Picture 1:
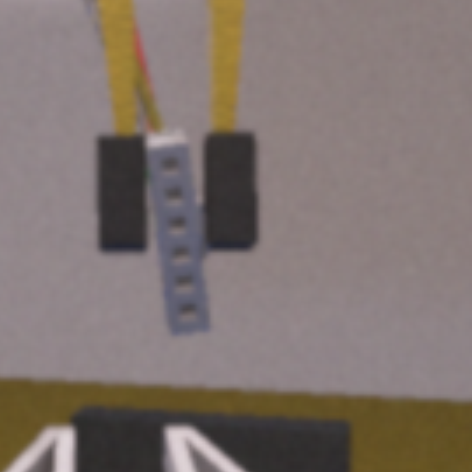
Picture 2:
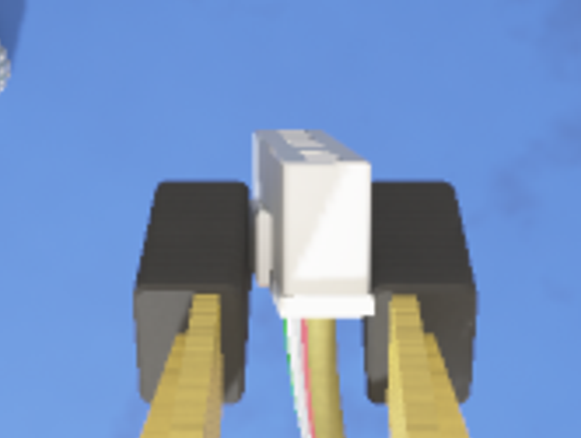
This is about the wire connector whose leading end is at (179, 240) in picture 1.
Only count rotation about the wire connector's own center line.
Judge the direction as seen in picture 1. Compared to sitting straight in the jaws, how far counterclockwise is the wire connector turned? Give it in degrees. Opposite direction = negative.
6
